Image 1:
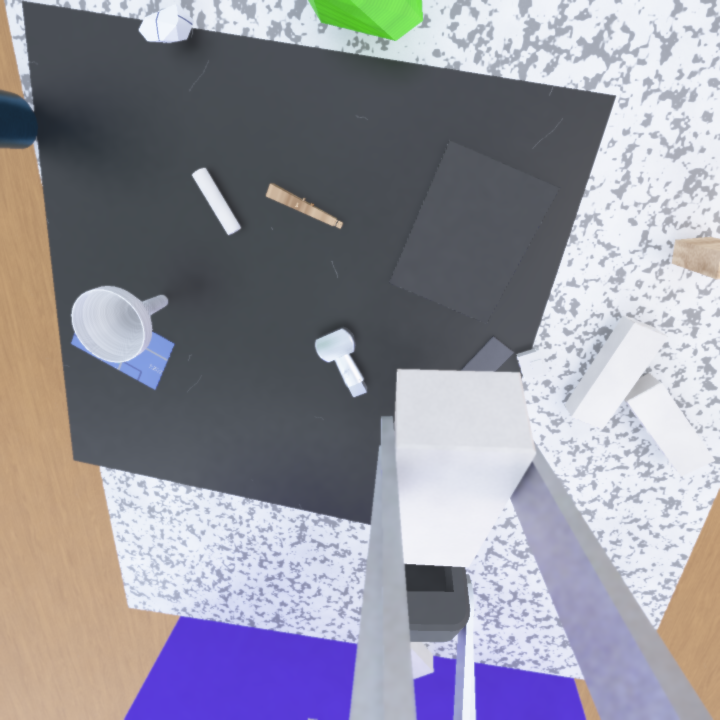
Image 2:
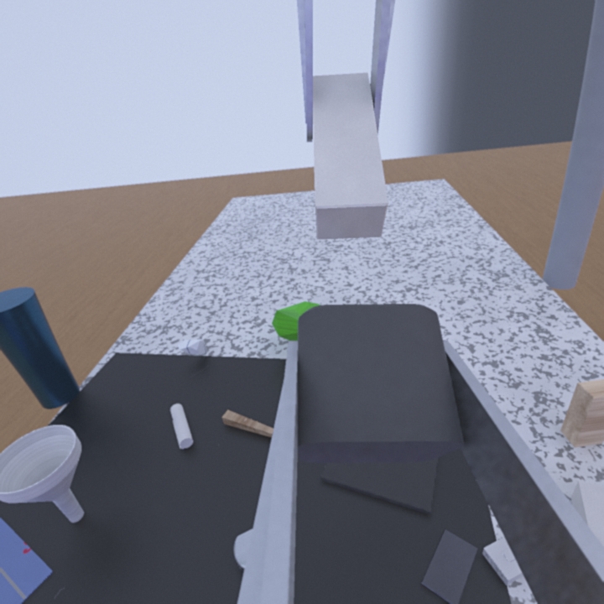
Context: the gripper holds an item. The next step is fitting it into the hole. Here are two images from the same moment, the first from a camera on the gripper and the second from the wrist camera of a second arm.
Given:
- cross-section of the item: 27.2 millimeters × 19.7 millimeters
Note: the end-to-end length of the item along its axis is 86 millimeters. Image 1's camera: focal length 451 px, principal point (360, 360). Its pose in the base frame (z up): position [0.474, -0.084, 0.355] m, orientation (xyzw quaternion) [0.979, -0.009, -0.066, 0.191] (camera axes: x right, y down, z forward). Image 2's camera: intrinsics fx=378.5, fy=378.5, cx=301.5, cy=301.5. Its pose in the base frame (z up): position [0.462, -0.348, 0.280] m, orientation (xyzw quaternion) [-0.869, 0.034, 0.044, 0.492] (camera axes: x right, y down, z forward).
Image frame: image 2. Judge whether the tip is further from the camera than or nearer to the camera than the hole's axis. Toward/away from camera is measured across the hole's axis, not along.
nearer
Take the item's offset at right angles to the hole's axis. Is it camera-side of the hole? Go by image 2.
Yes.
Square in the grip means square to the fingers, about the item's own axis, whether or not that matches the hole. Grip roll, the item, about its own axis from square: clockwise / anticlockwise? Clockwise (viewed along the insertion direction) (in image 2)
clockwise
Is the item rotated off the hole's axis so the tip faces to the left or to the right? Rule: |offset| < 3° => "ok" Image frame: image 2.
ok
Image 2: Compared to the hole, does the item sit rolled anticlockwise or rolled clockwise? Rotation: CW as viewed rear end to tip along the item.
clockwise
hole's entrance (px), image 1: (418, 564)
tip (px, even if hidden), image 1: (427, 536)
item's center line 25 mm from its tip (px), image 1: (434, 511)
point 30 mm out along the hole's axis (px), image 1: (423, 544)
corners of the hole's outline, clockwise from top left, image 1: (384, 538), (448, 539), (453, 591), (385, 591)
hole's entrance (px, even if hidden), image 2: (358, 337)
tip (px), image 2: (350, 223)
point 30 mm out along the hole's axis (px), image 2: (352, 264)
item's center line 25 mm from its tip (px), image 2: (346, 178)
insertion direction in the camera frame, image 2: [0.00, 0.87, -0.49]
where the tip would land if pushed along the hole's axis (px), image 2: (359, 334)
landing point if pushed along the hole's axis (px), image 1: (418, 570)
